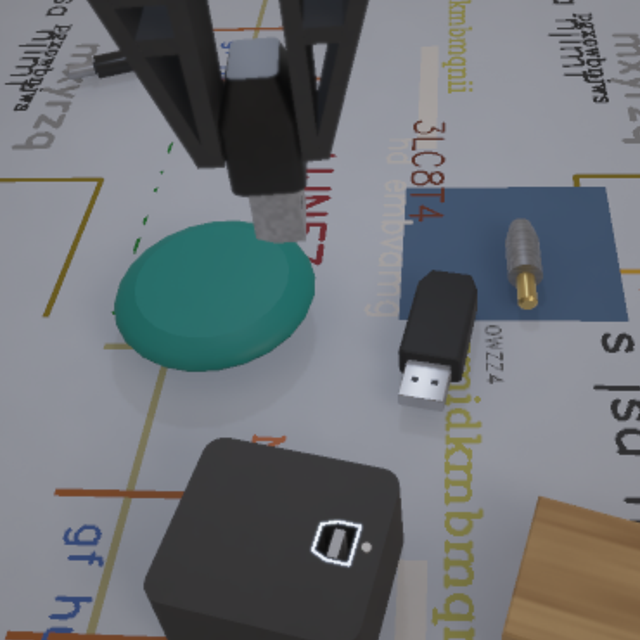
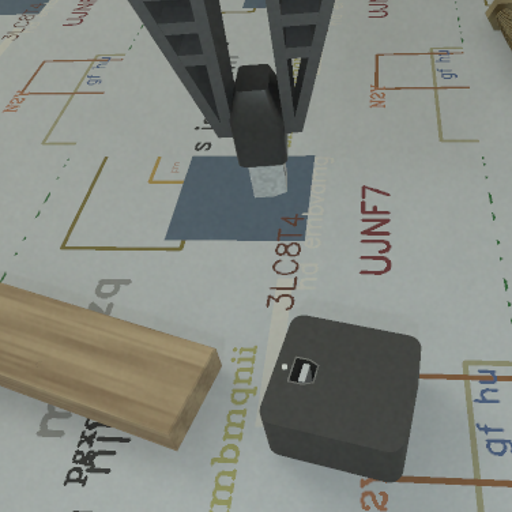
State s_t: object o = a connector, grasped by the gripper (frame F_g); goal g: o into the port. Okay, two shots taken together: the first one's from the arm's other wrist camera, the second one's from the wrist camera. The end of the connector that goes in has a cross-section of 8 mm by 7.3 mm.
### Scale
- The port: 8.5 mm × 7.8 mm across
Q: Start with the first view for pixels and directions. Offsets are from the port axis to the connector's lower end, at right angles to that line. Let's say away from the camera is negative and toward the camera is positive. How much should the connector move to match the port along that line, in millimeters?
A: +2.7 mm

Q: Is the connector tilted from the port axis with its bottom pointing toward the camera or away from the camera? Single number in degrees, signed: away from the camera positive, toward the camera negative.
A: 0

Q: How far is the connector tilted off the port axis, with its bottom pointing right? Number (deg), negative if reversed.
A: 0

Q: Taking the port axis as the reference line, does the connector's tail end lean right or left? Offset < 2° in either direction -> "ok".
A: ok

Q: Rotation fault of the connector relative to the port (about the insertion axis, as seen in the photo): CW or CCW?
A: CCW
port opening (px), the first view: (335, 541)
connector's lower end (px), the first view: (281, 225)
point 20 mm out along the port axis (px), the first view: (327, 489)
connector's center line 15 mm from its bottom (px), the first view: (268, 146)
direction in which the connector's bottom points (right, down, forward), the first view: [0.06, 0.73, 0.68]
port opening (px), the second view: (303, 371)
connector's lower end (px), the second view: (271, 185)
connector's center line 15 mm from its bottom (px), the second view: (262, 134)
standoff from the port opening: 0.0882 m
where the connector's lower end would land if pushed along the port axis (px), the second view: (305, 378)
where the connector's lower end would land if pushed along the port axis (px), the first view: (333, 529)
